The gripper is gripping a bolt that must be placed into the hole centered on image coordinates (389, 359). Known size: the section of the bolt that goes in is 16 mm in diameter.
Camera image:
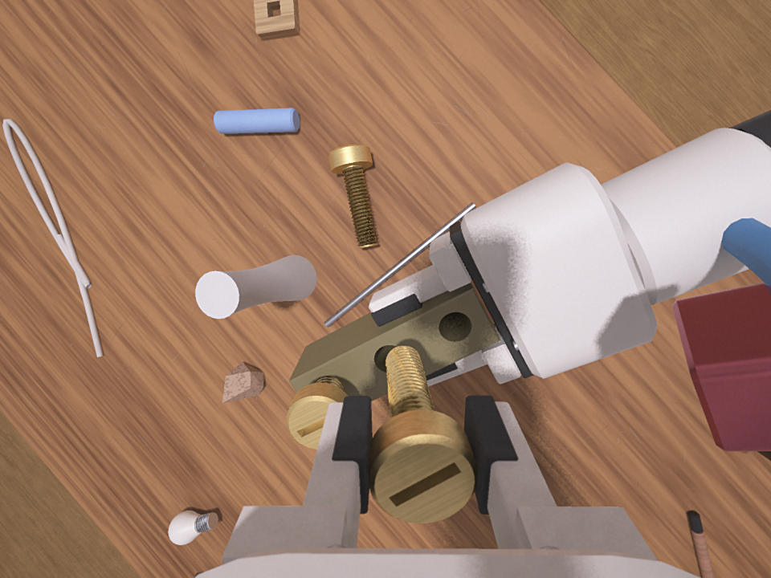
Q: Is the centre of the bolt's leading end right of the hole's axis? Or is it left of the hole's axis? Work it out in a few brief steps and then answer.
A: Leading end at (403, 360), hole at (389, 359)
Gap along the axis ≈ 25.1 mm
Pushed straight in, it lands at (402, 335)
Its miss has a component of 12.5 px right
Scale that way ≈ 1.95 px/mm
Offset = 12.5 / 1.95 = 6.4 mm
Final answer: Right
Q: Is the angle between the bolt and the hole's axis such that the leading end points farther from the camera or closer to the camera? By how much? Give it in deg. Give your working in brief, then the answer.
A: If it were straight, the bolt would be seen about 30° from end-on
It's seen about 28° from end-on
Its back end leans 30 - 28 = 2° closer to the camera, so its leading end points farther from the camera
Final answer: 2° farther
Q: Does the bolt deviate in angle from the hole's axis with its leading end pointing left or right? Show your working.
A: Leading end at (403, 360)
50 mm back along its center line: (416, 434)
If it were straight, that would be at (404, 438)
The difference has a component of 11.0 px right
At about 3.11 px/mm, that's 11.0 / 3.11 = 3.5 mm
Its back end leans asin(3.5 / 50) = 4° that way, so its leading end points left
Final answer: Left
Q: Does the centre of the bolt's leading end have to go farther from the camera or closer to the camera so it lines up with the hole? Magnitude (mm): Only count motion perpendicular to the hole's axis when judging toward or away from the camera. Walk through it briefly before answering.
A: Leading end at (403, 360), hole at (389, 359)
Gap along the axis ≈ 25.1 mm
Pushed straight in, it lands at (402, 335)
Its miss has a component of 23.4 px closer to the camera
Scale that way ≈ 1.74 px/mm
Offset = 23.4 / 1.74 = 13.4 mm
Final answer: 13.4 mm farther
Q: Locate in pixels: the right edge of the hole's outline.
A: (405, 359)
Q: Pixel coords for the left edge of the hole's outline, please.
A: (374, 358)
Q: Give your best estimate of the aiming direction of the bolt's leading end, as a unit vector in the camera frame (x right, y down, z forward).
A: [-0.04, -0.30, 0.95]
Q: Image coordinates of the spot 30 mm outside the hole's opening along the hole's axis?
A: (388, 392)
